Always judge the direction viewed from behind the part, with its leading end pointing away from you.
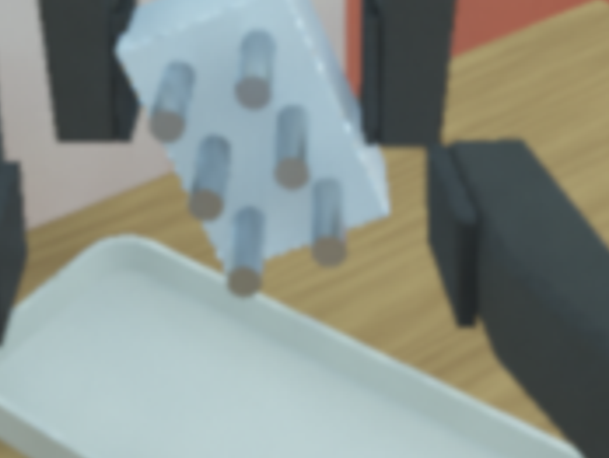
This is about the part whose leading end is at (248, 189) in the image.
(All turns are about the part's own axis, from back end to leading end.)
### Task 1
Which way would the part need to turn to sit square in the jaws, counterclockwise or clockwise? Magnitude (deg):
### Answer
Counterclockwise, 23 degrees
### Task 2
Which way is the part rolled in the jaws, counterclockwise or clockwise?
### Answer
Clockwise
